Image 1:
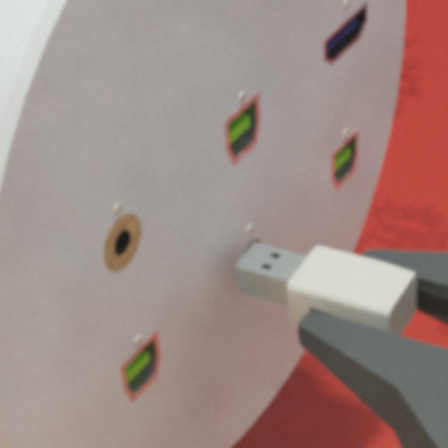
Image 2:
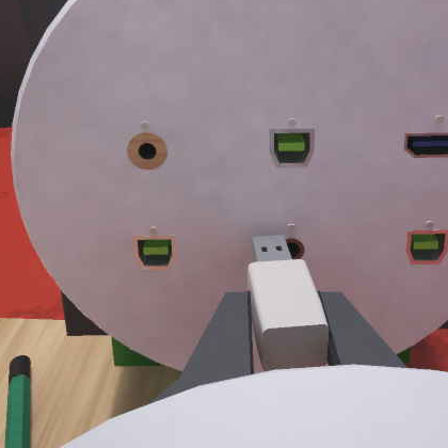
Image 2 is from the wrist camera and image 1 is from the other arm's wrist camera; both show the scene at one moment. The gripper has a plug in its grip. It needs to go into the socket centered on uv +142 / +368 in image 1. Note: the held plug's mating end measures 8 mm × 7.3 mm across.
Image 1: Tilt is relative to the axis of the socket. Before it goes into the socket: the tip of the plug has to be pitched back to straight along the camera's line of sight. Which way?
Away from the lens
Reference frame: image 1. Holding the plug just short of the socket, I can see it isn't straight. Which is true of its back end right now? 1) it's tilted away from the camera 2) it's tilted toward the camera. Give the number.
1
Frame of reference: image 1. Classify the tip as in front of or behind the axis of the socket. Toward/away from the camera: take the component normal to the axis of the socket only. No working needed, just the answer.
behind
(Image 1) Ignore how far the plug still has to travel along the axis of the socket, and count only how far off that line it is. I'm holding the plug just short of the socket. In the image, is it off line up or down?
up
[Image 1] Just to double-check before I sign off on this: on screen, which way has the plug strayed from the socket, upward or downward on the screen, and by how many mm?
Upward, 24 mm
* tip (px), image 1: (244, 269)
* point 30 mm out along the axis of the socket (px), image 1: (284, 432)
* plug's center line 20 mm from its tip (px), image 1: (342, 295)
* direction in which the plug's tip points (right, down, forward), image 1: [-0.88, -0.29, 0.37]
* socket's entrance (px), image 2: (155, 252)
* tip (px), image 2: (267, 248)
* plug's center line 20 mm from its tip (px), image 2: (283, 304)
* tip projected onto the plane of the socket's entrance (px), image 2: (266, 241)
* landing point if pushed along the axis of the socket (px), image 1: (232, 264)
